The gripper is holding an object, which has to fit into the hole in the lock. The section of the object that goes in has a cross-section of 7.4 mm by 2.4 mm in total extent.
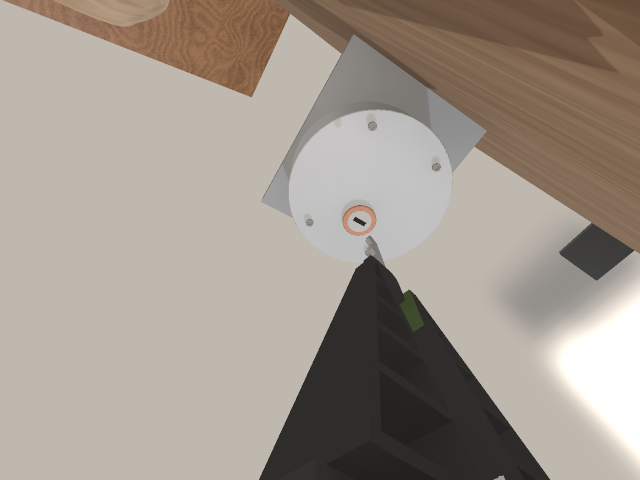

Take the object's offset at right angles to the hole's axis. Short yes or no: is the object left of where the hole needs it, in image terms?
No
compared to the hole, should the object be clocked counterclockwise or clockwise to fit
counterclockwise
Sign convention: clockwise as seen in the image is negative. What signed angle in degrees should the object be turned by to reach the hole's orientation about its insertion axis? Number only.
13.9
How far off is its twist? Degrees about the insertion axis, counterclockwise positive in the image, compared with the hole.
-13.9
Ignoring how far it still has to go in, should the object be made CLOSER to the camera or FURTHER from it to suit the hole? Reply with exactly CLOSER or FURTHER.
CLOSER
